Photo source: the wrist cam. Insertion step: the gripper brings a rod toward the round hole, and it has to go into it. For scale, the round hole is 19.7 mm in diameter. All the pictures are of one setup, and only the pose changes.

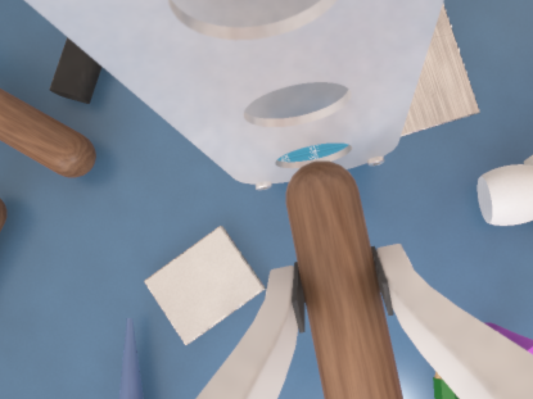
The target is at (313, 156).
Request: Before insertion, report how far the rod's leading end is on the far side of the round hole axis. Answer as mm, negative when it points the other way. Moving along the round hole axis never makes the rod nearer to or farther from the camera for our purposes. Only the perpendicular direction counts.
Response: 0
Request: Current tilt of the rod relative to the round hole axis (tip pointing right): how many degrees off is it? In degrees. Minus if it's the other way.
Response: 0

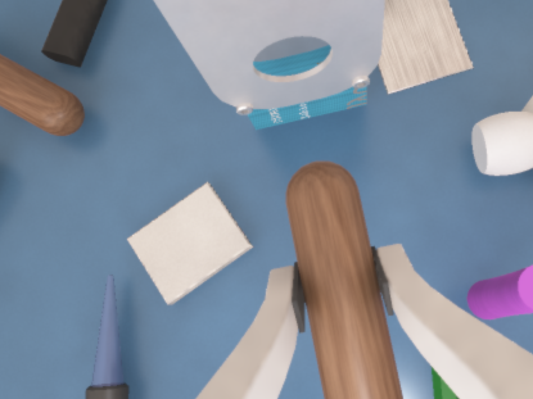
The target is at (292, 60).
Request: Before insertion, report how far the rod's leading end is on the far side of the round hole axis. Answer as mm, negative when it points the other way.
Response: +9
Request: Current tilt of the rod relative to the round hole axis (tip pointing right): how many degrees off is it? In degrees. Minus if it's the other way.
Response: 0

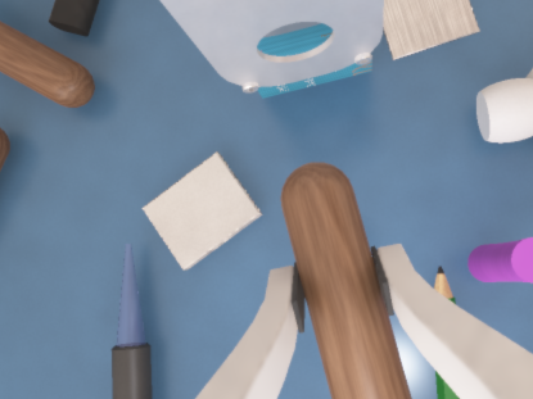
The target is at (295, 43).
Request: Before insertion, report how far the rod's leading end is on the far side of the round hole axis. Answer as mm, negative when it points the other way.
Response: +4
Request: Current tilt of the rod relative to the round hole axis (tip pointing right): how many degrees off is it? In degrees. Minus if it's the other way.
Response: -3

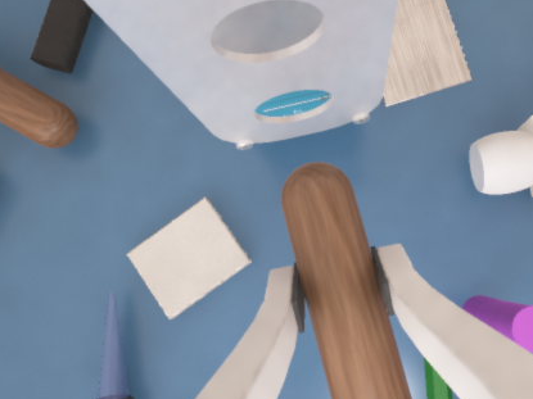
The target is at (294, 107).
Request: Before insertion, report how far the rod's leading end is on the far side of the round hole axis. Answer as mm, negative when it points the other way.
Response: +7
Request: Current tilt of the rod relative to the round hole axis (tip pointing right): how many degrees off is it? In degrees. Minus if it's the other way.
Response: -3

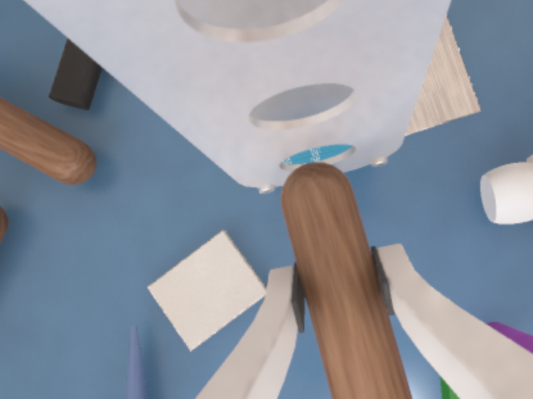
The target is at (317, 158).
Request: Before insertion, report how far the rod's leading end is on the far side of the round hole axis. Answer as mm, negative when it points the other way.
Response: +1
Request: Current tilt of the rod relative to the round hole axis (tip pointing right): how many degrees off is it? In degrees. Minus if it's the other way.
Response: -3

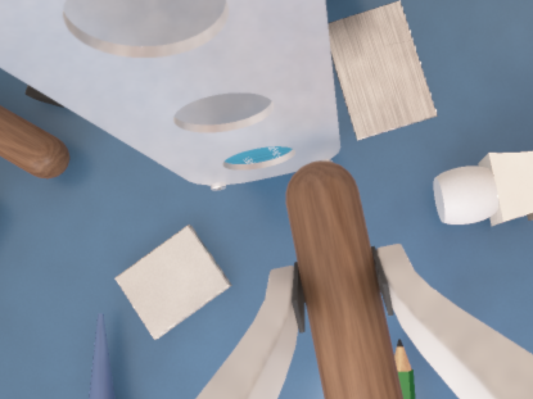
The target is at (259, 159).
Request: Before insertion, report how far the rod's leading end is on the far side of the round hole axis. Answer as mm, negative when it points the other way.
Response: -8
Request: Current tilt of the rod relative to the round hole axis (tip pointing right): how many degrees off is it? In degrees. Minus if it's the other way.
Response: 0

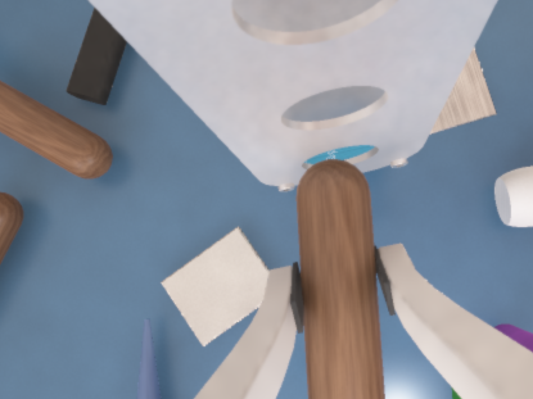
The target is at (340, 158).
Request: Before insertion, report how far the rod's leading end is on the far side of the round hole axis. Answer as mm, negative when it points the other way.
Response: -2
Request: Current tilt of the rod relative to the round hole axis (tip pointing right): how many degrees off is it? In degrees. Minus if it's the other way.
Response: +8

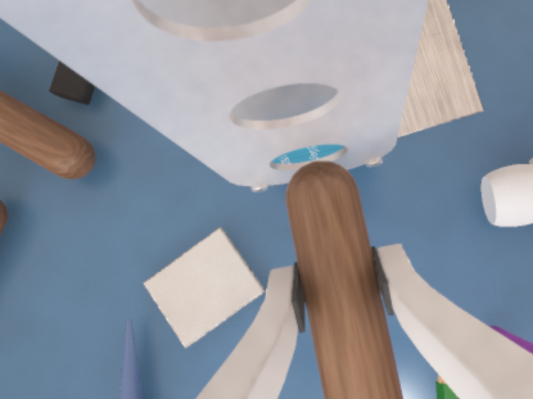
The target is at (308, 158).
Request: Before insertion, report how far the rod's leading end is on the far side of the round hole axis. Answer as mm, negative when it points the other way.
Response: +3
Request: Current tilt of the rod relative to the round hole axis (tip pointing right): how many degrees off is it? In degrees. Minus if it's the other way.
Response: 0
